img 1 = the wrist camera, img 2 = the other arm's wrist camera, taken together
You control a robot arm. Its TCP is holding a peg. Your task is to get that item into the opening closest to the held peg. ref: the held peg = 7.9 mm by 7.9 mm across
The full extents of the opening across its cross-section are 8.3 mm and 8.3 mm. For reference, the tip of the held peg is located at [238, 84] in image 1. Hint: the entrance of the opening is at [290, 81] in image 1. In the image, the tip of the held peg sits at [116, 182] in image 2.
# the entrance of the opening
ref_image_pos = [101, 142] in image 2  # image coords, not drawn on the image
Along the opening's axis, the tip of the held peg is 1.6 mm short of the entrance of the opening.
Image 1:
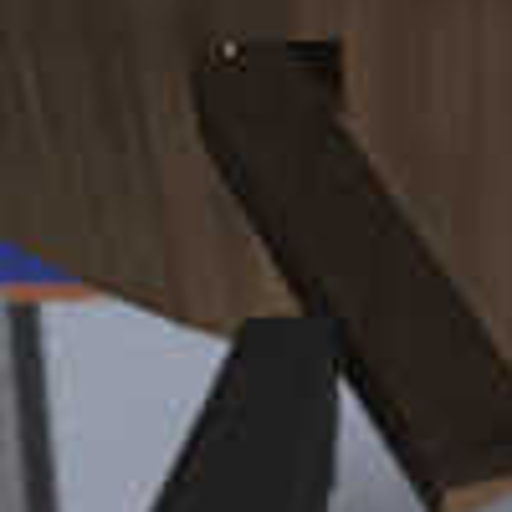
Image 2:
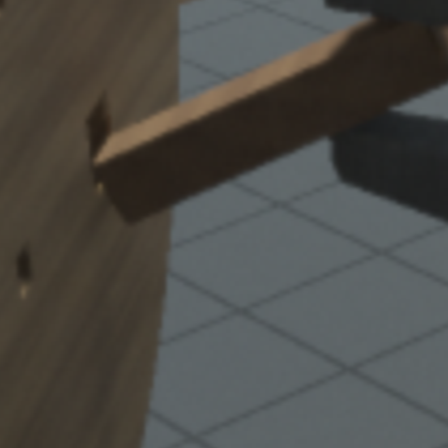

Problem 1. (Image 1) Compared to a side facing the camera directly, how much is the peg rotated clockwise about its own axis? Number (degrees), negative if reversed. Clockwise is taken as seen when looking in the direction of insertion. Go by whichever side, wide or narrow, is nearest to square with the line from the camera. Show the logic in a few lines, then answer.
Across its leading end, its midline runs from [197, 98] to [278, 69]
Square to the camera, that would run from [200, 107] to [275, 61]
So it's rolled about 17° clockwise
Answer: 17
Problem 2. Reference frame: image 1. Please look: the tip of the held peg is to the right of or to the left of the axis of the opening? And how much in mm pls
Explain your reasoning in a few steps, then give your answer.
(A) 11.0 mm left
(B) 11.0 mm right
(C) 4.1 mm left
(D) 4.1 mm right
Leading end at [238, 84], opening at [290, 81]
Gap along the axis ≈ 1.6 mm
Pushed straight in, it lands at [238, 70]
Its miss has a component of 51.7 px left
Scale that way ≈ 12.47 px/mm
Offset = 51.7 / 12.47 = 4.1 mm
Answer: C
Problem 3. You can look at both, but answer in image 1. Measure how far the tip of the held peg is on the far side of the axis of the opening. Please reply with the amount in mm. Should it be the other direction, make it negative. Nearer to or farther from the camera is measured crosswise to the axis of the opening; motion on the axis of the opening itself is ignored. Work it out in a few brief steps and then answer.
Image 1: leading end at [238, 84], opening at [290, 81]
Image 2: leading end at [116, 182], opening at [101, 142]
Let g be the gap along the axis, d the offset away from image 1's camera, and s the offset to the right in image 1
s ≈ -4.1 mm
In image 1 it looks 0.1 mm out along the axis: 0.71 g + 0.7 d + 0.02 s = 0.1
In image 2 it looks 1.5 mm out along the axis: 0.96 g + 0.26 d - 0.08 s = 1.5
Solving: g = 1.6 mm, d = -1.3 mm
Answer: -1.3
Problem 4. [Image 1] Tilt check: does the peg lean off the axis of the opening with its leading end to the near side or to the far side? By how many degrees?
Far side, 3°
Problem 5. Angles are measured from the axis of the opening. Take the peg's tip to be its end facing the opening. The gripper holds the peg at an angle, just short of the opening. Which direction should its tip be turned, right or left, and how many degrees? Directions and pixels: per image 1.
Right, 23 degrees
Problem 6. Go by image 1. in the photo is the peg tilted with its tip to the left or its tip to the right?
left
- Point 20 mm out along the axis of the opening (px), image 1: [295, 276]
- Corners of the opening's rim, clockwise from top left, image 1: [233, 47], [338, 41], [344, 113], [243, 119]
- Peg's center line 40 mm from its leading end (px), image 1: [484, 464]
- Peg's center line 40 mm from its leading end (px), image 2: [435, 38]
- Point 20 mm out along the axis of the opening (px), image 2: [279, 138]
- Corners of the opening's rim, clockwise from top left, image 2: [105, 93], [114, 162], [96, 193], [87, 122]
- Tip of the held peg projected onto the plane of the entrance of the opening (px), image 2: [102, 182]
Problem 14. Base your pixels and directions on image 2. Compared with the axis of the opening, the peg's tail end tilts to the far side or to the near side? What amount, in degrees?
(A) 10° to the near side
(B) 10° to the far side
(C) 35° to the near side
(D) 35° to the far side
A
